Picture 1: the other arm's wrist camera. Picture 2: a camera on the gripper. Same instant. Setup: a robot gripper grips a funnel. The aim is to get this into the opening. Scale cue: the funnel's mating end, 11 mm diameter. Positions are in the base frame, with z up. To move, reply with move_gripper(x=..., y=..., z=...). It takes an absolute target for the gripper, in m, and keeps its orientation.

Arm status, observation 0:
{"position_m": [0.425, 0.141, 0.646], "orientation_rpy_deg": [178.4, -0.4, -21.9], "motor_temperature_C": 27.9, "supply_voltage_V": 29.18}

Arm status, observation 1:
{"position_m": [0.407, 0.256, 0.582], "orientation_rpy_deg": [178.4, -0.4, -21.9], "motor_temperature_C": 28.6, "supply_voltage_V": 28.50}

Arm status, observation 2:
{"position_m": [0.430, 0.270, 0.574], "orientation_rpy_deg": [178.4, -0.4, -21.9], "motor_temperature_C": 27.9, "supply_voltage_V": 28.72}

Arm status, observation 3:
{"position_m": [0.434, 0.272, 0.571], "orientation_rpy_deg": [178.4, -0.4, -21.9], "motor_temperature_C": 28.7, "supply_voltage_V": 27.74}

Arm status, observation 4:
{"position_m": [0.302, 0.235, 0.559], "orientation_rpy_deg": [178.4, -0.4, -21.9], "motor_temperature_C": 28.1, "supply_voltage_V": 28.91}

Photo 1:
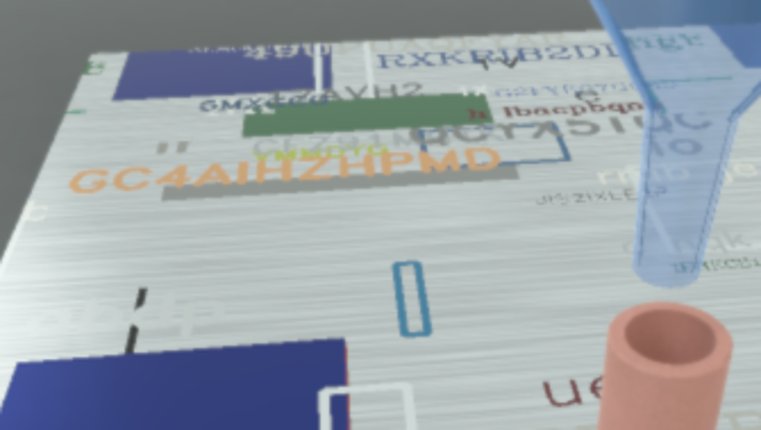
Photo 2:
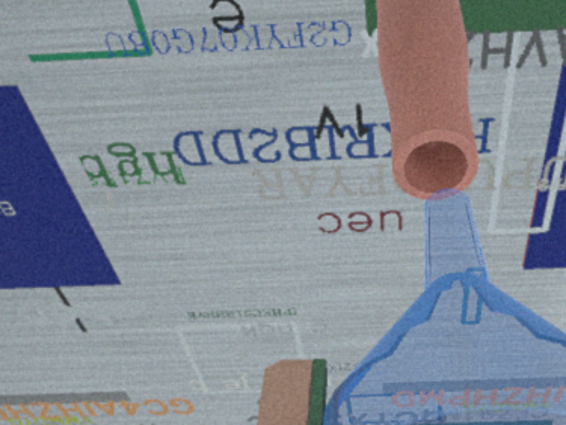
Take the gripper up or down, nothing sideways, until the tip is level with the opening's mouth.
move_gripper(x=0.302, y=0.235, z=0.549)

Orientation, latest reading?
[178.4, -0.4, -21.9]

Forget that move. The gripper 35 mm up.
move_gripper(x=0.302, y=0.235, z=0.594)

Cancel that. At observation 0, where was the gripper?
[0.425, 0.141, 0.646]
